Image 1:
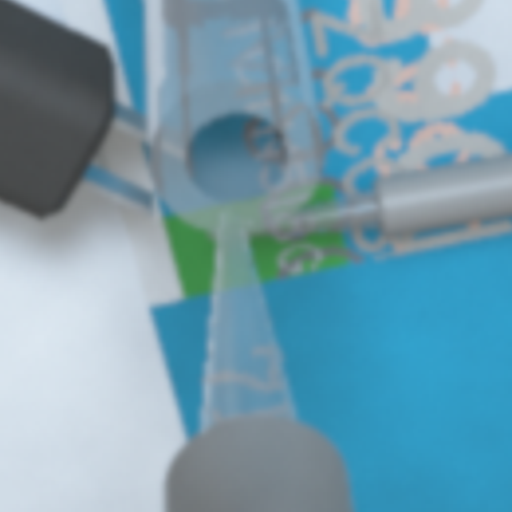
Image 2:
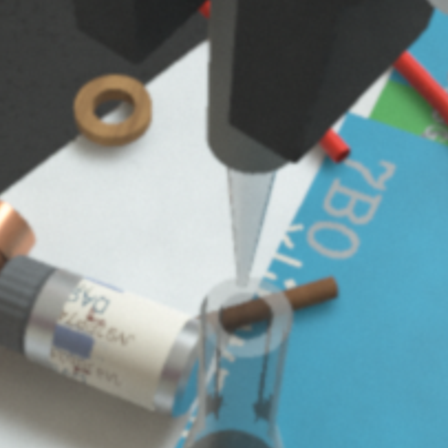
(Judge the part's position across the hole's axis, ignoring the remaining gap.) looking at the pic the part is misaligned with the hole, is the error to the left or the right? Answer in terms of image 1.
to the left
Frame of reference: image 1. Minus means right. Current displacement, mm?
0.9 mm
